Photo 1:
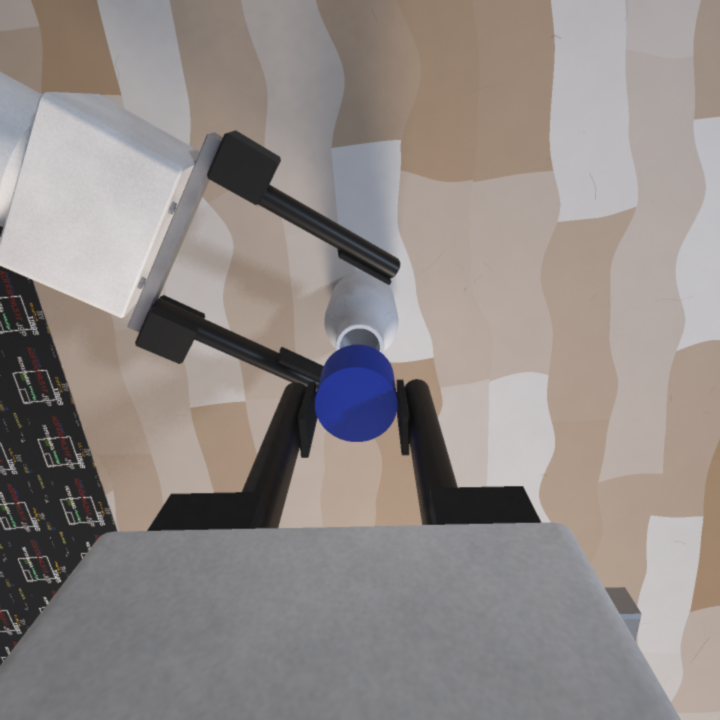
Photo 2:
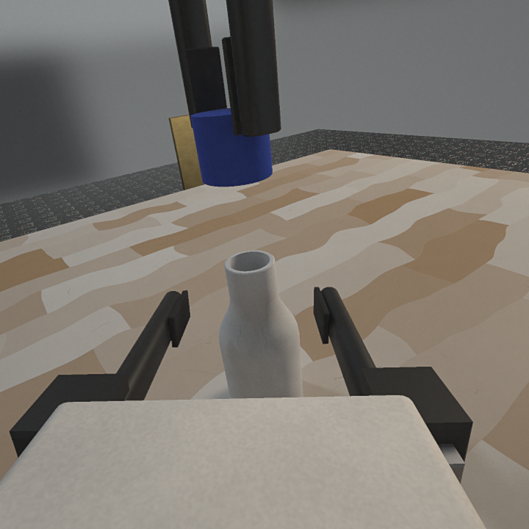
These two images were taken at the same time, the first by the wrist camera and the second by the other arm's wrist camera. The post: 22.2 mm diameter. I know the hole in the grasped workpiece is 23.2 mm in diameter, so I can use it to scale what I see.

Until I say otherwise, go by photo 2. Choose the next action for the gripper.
It's lined up and straight, so push it straight on.
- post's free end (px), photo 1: (359, 347)
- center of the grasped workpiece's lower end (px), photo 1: (357, 378)
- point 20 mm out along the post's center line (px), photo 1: (358, 363)
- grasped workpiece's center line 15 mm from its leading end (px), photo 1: (356, 395)
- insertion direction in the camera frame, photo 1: [0.01, -0.33, 0.94]
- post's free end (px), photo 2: (249, 261)
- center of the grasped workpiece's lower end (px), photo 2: (237, 176)
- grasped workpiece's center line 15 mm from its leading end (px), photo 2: (232, 135)
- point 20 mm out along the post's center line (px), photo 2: (243, 218)
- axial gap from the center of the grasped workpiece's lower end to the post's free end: 37.1 mm
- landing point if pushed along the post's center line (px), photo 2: (248, 261)
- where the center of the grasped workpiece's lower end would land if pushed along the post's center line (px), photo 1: (359, 346)
